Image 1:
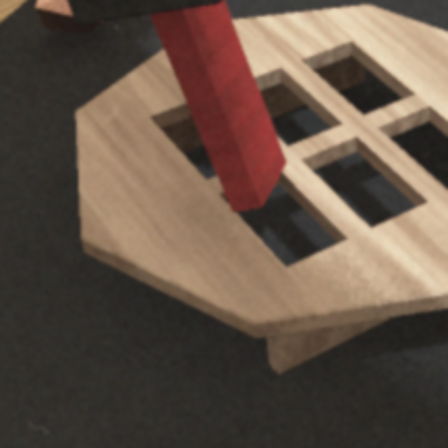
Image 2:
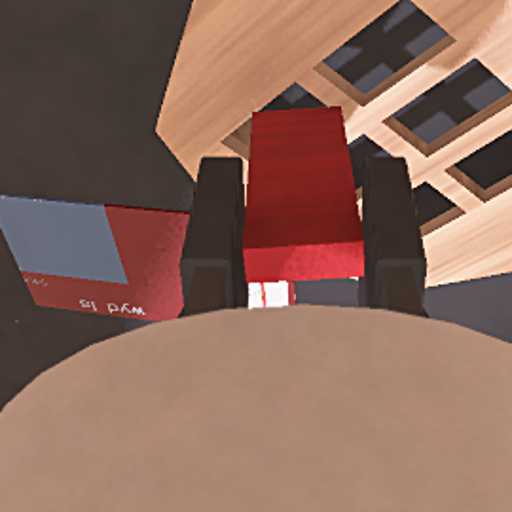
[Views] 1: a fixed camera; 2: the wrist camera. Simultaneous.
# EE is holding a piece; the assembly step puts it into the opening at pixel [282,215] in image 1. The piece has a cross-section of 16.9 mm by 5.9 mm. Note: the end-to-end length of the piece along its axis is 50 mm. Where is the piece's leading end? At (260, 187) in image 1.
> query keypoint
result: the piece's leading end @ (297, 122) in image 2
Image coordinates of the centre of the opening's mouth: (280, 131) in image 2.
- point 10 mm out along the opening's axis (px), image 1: (279, 173)
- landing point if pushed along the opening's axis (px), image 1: (261, 198)
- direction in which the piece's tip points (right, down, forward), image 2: [-0.02, -0.46, 0.89]
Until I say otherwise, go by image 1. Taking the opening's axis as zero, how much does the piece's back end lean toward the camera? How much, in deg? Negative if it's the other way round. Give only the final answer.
-17
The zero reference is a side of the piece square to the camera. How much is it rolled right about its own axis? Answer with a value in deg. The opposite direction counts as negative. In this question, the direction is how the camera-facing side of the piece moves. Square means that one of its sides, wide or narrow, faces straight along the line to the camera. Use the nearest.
-26
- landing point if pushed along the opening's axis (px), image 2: (299, 113)
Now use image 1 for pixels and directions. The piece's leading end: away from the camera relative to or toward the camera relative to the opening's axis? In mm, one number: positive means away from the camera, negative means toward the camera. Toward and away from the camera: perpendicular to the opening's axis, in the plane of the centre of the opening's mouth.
+5.5
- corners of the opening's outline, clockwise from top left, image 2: (219, 141), (295, 81), (345, 119), (268, 175)
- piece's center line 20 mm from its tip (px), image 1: (221, 88)
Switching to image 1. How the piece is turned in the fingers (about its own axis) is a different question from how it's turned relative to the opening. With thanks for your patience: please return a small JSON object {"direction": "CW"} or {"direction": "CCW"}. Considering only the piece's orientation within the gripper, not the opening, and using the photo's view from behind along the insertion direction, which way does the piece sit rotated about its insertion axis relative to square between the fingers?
{"direction": "CCW"}
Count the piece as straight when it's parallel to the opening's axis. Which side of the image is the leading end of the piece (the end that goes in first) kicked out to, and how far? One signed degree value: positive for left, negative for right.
-16°
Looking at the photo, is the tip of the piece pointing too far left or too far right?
It's pointing too far right.
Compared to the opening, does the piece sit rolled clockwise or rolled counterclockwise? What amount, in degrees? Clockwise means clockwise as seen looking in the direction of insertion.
44° clockwise
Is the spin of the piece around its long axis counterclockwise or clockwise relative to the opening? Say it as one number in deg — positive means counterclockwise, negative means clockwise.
-44
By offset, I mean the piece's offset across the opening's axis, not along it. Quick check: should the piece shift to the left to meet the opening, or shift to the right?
It should shift to the right.
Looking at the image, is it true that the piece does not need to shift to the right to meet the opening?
No
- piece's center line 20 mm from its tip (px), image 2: (299, 169)
